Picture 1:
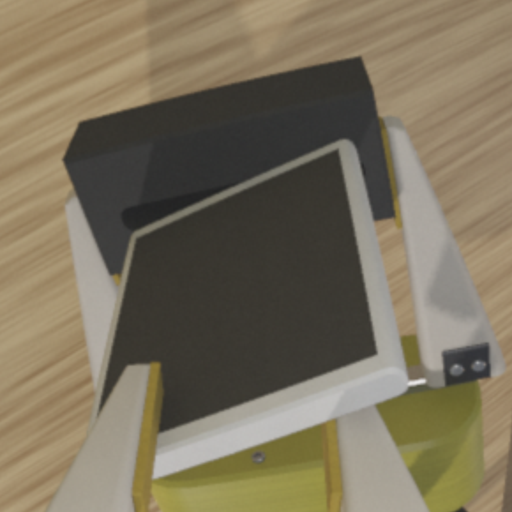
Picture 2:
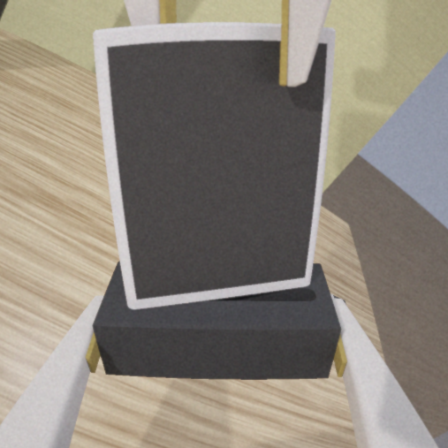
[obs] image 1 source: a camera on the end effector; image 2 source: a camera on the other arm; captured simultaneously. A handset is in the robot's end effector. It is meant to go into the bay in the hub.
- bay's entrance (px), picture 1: (240, 194)
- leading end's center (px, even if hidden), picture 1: (239, 195)
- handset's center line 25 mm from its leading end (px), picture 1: (238, 242)
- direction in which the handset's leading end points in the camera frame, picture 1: [0.03, -0.61, 0.79]
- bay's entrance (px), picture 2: (222, 294)
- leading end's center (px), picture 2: (221, 293)
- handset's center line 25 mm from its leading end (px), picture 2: (221, 236)
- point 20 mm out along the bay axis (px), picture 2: (222, 249)
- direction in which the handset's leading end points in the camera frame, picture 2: [0.01, 0.83, 0.55]
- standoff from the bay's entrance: 0.3 mm
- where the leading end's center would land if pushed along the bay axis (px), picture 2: (221, 294)
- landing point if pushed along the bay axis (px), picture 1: (239, 195)

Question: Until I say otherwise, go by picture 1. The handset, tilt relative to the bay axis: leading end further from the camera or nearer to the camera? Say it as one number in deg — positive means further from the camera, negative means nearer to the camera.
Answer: 0

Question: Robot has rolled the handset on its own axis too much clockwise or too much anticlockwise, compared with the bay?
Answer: anticlockwise

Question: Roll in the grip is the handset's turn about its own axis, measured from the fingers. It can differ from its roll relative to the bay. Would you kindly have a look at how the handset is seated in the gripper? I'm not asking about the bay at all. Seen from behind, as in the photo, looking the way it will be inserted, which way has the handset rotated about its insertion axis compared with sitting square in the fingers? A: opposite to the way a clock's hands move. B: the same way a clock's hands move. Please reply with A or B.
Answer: A

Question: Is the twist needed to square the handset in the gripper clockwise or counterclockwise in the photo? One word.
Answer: clockwise

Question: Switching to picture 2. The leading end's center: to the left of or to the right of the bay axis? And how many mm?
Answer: 0.3 mm left
